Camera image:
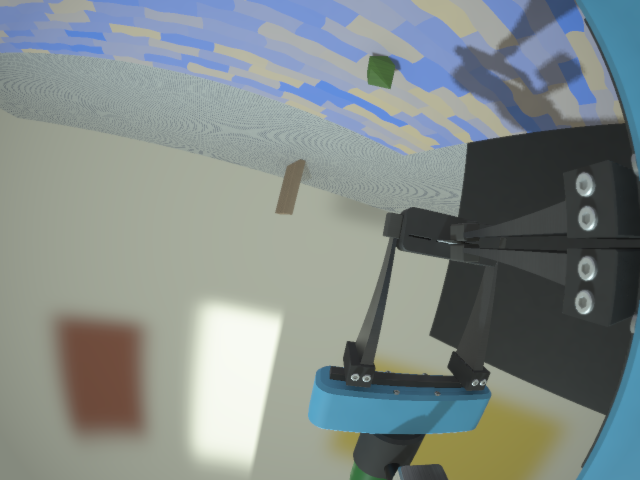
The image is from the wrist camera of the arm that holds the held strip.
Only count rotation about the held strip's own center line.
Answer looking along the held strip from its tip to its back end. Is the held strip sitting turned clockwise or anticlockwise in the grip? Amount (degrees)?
anticlockwise, 9.6°

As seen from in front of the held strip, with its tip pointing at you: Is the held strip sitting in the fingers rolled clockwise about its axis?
no
